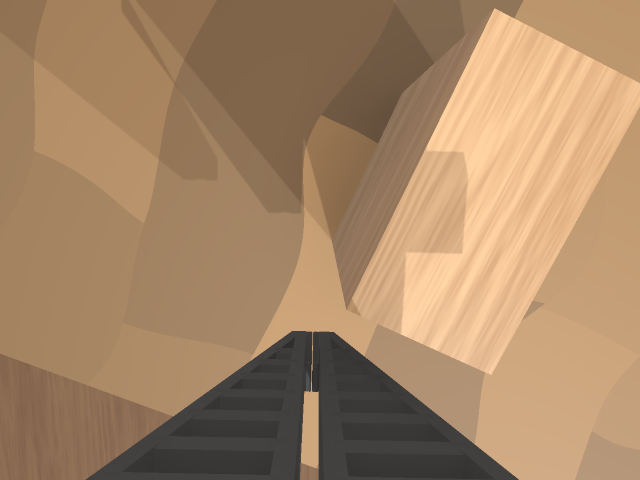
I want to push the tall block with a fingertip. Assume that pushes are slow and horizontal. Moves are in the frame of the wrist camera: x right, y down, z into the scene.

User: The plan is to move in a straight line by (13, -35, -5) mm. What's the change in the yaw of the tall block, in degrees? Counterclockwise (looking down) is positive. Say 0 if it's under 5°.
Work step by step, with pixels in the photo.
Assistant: The push goes from (312, 344) to (353, 232).
In the photo, it goes mostly up.
The center of mass is at (433, 192).
The push's line passes left of the center of mass.
Pushing up, left of the center of mass, turns it clockwise.
Answer: -7

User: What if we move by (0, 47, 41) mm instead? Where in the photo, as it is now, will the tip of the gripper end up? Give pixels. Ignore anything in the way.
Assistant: (314, 435)

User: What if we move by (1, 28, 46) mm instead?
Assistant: (317, 386)
